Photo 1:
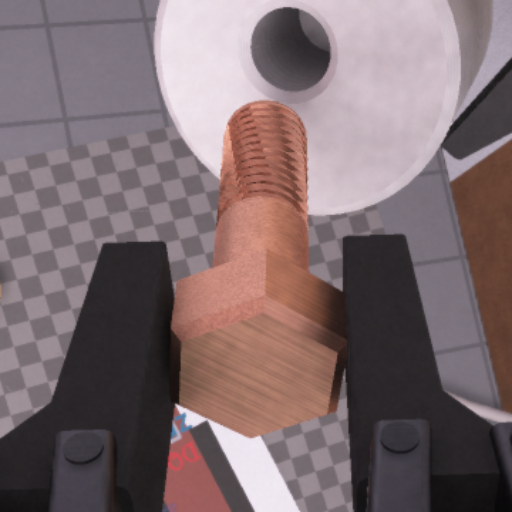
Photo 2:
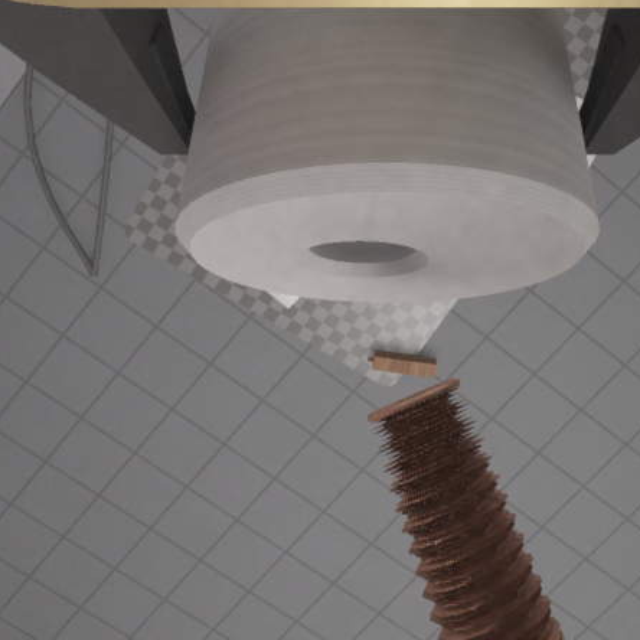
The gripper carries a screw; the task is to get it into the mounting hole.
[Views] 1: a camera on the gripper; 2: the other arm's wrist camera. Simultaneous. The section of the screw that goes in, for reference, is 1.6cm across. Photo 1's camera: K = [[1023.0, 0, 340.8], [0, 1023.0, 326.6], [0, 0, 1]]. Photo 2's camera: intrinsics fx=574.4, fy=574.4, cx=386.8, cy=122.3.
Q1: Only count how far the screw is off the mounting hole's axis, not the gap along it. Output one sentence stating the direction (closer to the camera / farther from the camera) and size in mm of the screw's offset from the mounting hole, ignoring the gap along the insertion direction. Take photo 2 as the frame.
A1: The screw is 8 mm farther from the camera.
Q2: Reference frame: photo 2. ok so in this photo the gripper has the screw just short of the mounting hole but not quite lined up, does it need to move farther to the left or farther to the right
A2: farther to the left
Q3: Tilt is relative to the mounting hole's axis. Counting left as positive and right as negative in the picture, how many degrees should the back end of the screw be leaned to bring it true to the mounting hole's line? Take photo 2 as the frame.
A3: 21°
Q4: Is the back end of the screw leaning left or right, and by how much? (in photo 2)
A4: Right, 21°
